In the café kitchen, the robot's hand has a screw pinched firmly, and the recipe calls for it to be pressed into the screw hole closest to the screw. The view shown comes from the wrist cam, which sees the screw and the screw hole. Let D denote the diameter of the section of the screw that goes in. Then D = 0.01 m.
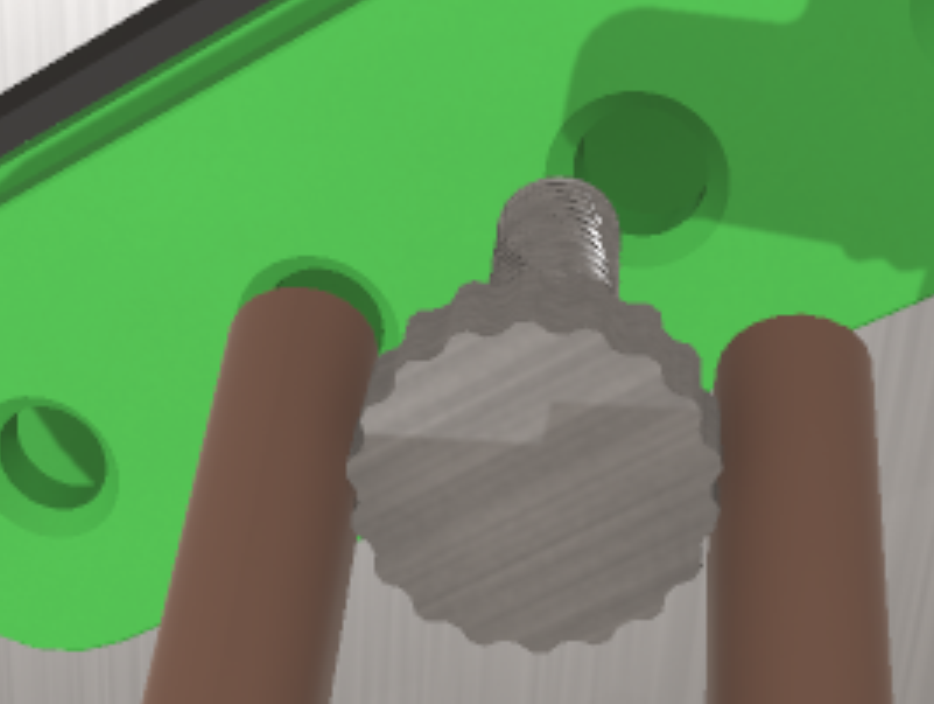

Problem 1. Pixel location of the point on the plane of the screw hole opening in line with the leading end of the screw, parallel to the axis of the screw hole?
x=576, y=196

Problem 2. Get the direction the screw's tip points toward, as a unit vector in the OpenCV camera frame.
[0.13, -0.53, 0.84]

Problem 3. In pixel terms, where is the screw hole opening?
x=636, y=181

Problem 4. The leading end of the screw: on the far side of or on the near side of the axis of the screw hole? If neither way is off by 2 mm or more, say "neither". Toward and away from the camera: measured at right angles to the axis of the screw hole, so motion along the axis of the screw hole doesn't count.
far side

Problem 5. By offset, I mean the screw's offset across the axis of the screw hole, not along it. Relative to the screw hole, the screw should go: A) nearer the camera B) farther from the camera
A

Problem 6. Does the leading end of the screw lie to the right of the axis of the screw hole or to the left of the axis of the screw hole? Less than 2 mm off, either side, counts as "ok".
left

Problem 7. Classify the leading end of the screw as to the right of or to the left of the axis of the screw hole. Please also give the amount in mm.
left, 3.9 mm

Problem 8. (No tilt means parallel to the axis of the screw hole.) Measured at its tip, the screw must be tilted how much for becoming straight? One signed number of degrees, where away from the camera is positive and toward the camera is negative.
-3°

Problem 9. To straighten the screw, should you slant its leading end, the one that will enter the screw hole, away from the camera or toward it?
toward

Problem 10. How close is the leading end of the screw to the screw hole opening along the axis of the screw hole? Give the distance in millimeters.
7.7 mm

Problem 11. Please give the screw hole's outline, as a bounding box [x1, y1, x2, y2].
[569, 115, 704, 245]

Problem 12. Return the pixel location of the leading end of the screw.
x=559, y=232

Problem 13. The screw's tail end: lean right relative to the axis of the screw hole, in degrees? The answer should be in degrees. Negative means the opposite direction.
+8

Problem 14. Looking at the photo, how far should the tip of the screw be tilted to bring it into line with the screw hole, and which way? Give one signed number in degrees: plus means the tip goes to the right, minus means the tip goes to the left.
8°
